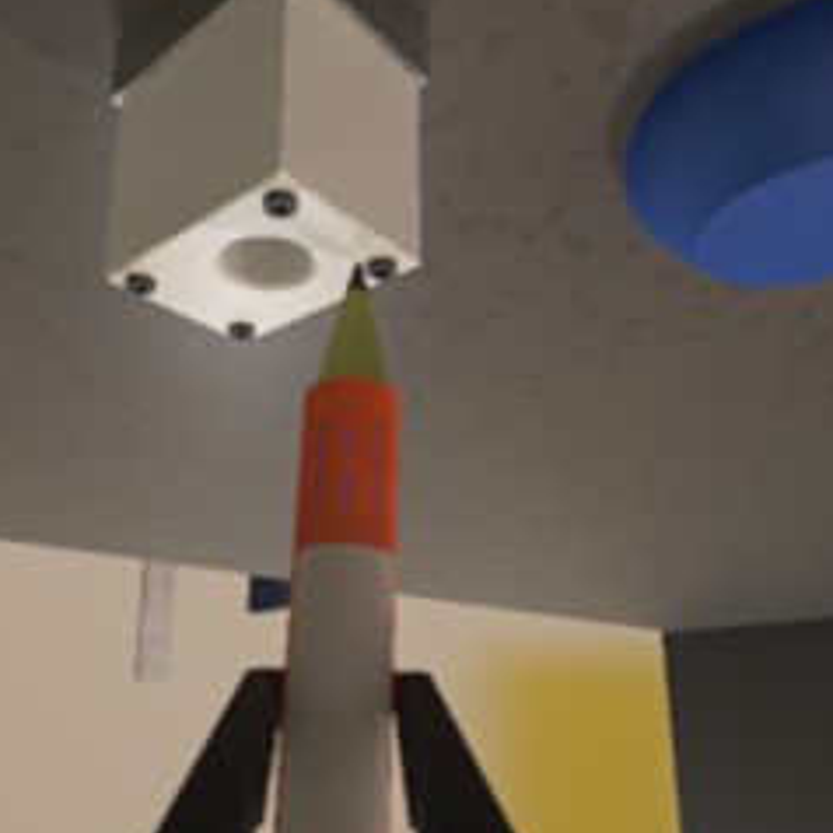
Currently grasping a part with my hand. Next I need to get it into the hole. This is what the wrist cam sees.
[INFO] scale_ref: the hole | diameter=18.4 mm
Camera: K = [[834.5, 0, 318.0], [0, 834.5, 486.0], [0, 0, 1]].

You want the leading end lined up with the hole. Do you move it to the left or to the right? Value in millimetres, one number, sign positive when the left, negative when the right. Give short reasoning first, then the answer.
Leading end at [358, 265], hole at [266, 265]
Gap along the axis ≈ 1.8 mm
Pushed straight in, it lands at [358, 257]
Its miss has a component of 92.0 px to the right
Scale that way ≈ 5.05 px/mm
Offset = 92.0 / 5.05 = 18.2 mm
Answer: 18.2
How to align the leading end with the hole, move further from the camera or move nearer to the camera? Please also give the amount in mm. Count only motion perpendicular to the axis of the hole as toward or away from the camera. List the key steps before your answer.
Leading end at [358, 265], hole at [266, 265]
Gap along the axis ≈ 1.8 mm
Pushed straight in, it lands at [358, 257]
Its miss has a component of 10.2 px nearer to the camera
Scale that way ≈ 2.72 px/mm
Offset = 10.2 / 2.72 = 3.7 mm
Answer: Further, 3.7 mm
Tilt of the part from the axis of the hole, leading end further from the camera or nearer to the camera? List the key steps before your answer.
If it were straight, the part would be seen about 59° from end-on
It's seen about 53° from end-on
Its back end leans 59 - 53 = 6° nearer to the camera, so its leading end points further from the camera
Answer: Further
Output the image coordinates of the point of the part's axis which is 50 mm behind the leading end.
[346, 504]
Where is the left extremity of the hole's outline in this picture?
[220, 263]
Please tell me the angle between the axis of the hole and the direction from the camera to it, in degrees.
59°
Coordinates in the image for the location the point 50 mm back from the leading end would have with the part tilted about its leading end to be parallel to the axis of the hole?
[356, 513]
